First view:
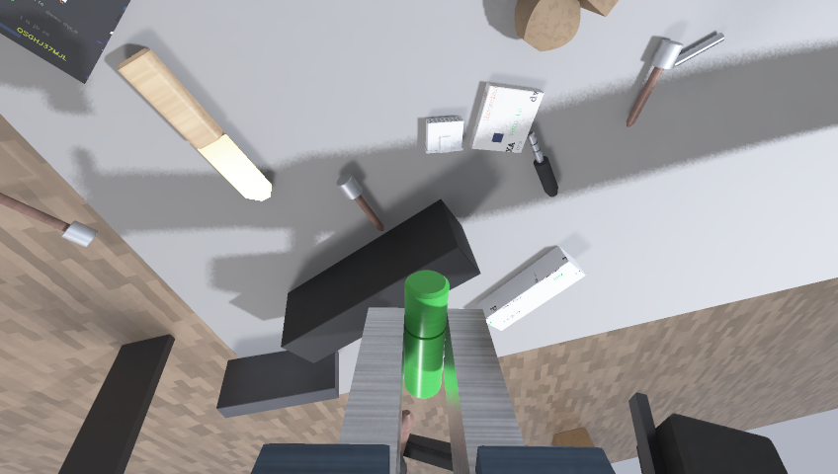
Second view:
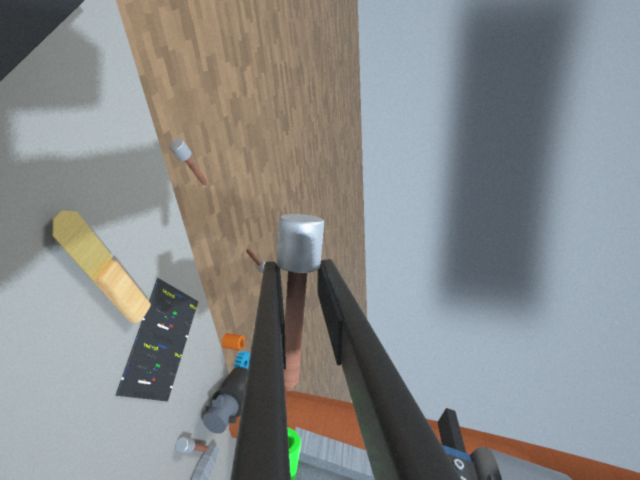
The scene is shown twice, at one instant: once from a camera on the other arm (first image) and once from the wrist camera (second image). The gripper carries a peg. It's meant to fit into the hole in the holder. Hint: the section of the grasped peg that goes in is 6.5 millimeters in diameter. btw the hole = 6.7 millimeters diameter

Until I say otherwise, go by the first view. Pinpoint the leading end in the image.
(407, 412)
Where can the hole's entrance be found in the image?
(422, 382)
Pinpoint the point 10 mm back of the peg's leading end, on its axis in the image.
(403, 425)
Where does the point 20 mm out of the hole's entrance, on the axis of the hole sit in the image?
(421, 416)
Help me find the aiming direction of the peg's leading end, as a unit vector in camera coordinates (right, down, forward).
[0.17, -0.80, -0.57]
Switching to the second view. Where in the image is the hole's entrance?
(283, 440)
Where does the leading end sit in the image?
(288, 389)
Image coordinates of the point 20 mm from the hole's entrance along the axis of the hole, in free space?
(289, 399)
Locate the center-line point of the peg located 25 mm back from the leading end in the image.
(293, 325)
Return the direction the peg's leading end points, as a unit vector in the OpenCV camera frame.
[-0.09, 0.97, 0.25]
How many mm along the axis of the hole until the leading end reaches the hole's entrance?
19 mm
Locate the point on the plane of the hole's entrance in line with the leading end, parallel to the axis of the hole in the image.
(283, 428)
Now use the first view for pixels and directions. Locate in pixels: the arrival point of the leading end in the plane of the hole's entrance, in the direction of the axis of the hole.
(407, 379)
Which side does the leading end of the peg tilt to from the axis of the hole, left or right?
right
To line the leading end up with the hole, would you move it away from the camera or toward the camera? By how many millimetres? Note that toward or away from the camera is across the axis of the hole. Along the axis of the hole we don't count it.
1 mm toward
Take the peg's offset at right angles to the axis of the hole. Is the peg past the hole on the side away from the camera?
Yes
